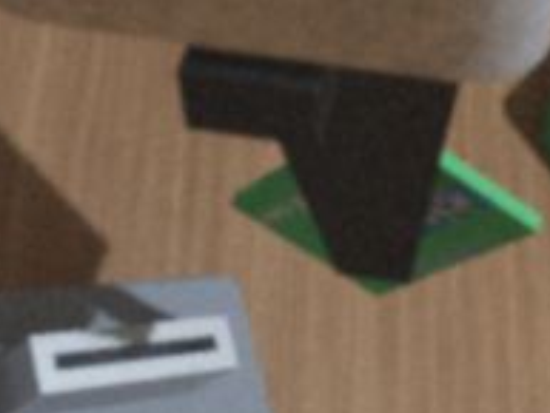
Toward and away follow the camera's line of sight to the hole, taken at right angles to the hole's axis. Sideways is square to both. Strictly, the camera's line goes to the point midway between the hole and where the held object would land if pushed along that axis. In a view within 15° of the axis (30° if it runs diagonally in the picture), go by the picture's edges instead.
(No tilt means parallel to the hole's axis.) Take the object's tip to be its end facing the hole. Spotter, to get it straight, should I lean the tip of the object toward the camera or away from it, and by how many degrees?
Toward the camera, 4°

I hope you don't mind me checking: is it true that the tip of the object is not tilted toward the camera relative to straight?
Yes

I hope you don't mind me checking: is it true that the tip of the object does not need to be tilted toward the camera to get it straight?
No

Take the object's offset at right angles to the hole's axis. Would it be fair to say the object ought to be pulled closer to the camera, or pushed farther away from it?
pulled

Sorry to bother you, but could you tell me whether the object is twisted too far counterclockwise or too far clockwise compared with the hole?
Clockwise

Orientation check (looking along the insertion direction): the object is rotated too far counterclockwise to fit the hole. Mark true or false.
False

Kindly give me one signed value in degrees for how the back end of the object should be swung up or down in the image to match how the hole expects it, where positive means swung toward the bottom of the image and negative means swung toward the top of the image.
-4°

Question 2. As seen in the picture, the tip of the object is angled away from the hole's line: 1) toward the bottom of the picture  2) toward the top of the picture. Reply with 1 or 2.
2

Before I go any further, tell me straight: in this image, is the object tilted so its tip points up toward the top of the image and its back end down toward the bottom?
Yes
